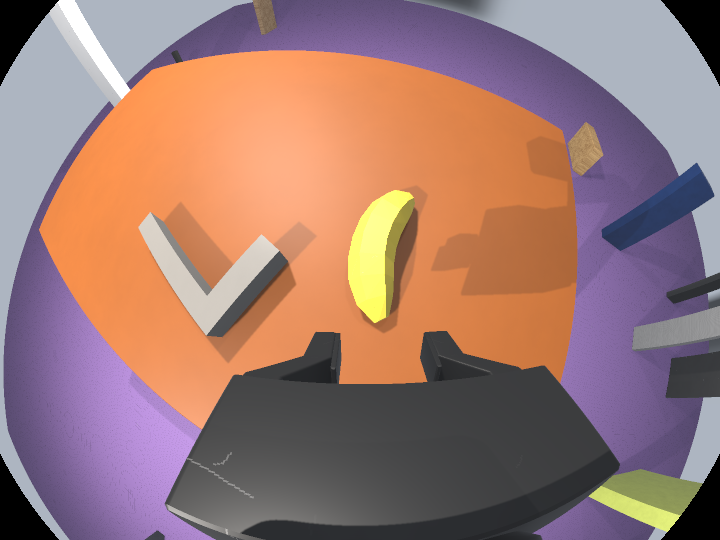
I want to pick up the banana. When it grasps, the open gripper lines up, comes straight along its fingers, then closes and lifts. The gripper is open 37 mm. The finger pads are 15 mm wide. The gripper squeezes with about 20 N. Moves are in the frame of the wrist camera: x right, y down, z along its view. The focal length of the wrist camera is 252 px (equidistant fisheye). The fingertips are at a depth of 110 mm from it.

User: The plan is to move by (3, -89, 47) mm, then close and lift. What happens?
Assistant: The fingers miss it, and close on air.
